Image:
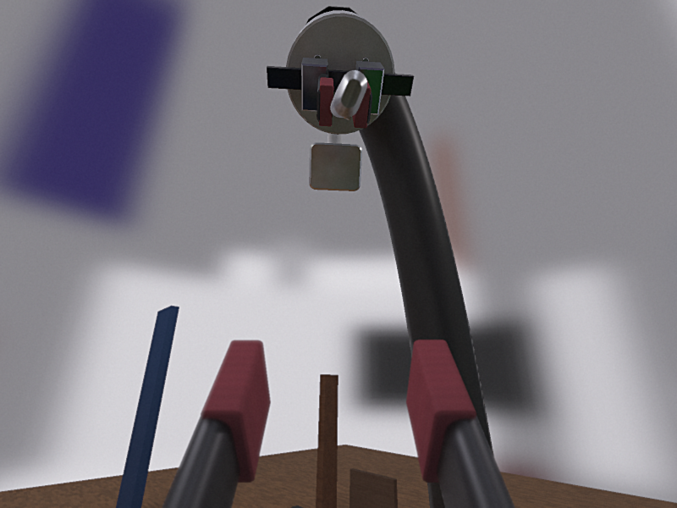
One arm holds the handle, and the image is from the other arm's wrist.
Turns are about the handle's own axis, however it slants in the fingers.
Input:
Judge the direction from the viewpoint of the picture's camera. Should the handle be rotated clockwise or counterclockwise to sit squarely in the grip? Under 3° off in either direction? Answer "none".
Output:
counterclockwise
